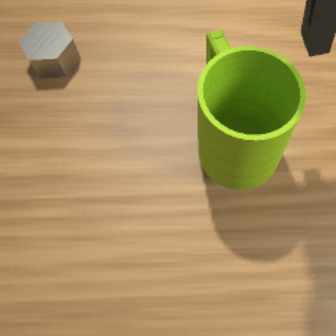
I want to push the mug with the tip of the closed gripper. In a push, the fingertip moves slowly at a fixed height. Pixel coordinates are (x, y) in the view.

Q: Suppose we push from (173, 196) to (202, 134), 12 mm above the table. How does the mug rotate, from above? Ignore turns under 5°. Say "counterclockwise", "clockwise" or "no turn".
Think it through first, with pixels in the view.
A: In the view, it goes mostly up.
The center of mass is at (239, 120). Projected to the push's height, it's at (236, 137).
The push's line passes left of the center of mass.
Pushing up, left of the center of mass, turns it clockwise.
Answer: clockwise
